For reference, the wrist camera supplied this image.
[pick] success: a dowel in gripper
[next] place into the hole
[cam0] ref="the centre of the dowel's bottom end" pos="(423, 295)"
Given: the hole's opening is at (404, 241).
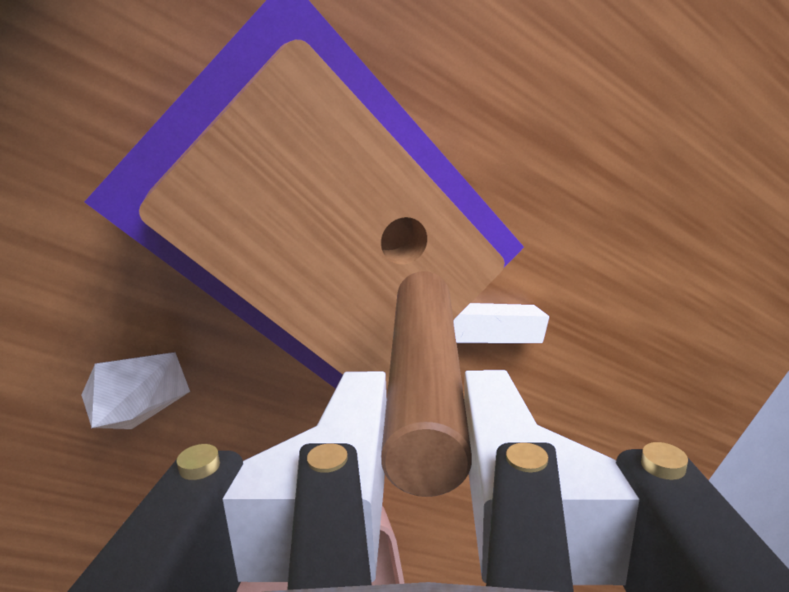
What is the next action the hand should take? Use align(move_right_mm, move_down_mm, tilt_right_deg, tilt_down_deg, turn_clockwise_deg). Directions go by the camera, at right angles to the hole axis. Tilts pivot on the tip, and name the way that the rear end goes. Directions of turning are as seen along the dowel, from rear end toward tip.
align(0.9, -8.1, 19, 0, 0)
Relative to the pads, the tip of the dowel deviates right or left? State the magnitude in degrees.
0 degrees
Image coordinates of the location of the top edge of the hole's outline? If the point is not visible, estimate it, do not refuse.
(404, 217)
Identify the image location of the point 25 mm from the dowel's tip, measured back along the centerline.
(424, 341)
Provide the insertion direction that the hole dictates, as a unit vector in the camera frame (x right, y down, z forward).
[-0.28, -0.36, 0.89]
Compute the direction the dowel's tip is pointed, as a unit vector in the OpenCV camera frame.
[0.04, -0.37, 0.93]
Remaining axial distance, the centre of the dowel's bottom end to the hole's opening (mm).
19 mm
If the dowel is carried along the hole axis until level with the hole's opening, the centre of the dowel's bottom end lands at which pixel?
(400, 270)
